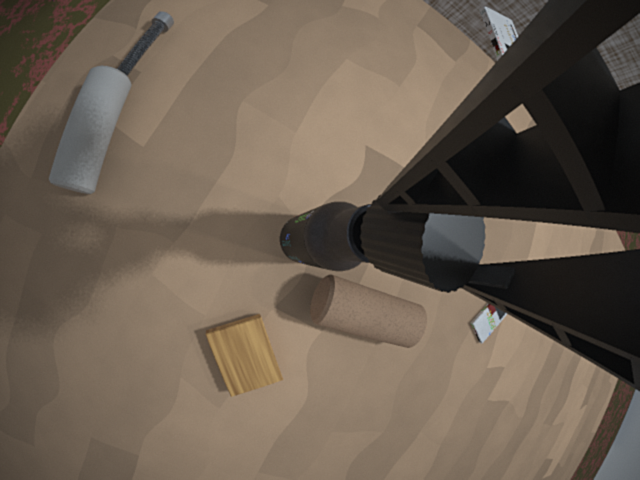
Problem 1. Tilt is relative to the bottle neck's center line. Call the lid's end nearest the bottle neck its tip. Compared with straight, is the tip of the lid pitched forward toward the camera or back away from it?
The tip is pitched forward toward the camera.

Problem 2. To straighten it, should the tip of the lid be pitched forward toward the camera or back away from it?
The tip should be pitched back away from the camera.

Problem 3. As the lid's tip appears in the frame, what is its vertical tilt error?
Tip tilted up

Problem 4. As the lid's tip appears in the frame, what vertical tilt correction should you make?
Tip tilted down
